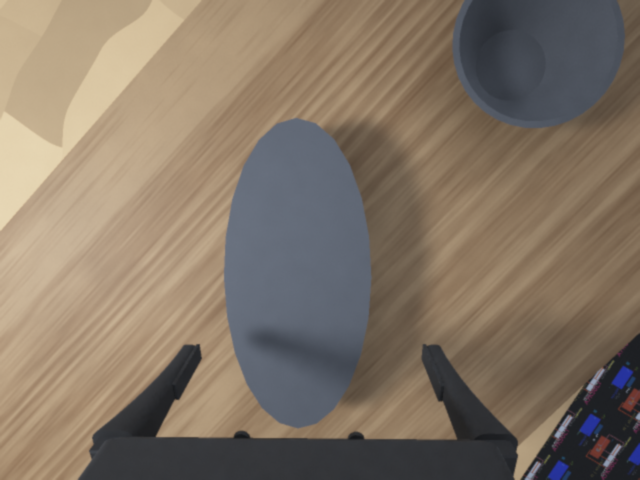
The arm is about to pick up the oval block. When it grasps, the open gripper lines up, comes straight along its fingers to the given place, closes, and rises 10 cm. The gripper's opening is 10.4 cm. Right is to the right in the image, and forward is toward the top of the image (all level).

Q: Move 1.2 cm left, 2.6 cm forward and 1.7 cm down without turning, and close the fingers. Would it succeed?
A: No.
